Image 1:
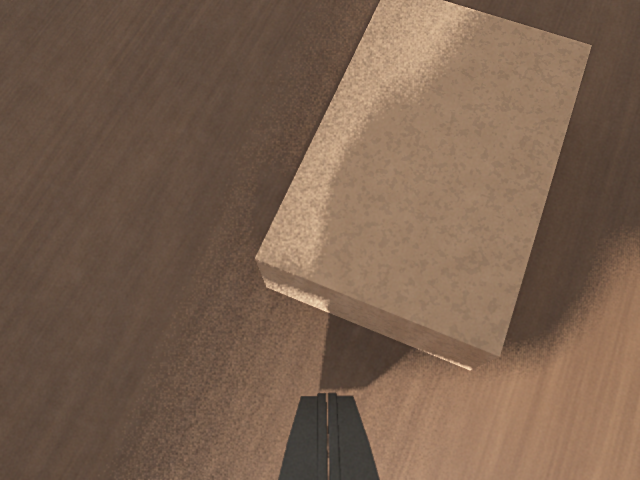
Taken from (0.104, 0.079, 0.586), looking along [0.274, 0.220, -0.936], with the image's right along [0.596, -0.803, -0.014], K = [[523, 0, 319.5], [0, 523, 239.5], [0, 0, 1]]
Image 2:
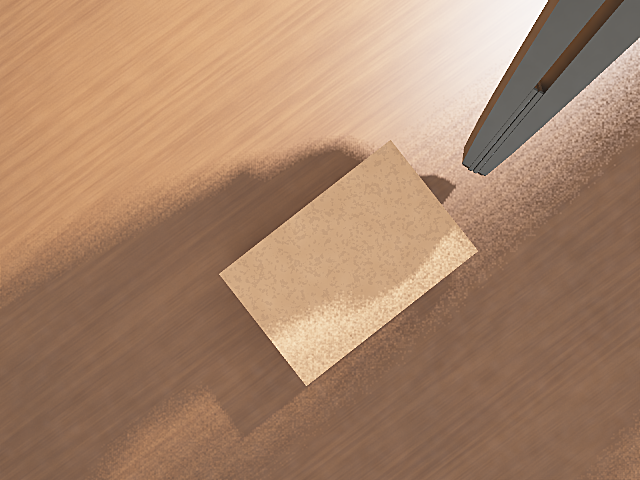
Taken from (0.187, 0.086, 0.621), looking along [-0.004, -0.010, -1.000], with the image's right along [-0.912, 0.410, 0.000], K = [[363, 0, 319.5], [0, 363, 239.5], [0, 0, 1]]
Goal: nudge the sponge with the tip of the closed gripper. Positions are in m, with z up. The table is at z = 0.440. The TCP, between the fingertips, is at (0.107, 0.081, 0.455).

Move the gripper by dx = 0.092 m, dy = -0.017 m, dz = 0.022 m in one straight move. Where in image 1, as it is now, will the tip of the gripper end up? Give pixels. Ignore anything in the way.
(611, 135)

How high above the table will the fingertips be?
0.036 m

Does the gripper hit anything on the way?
Yes
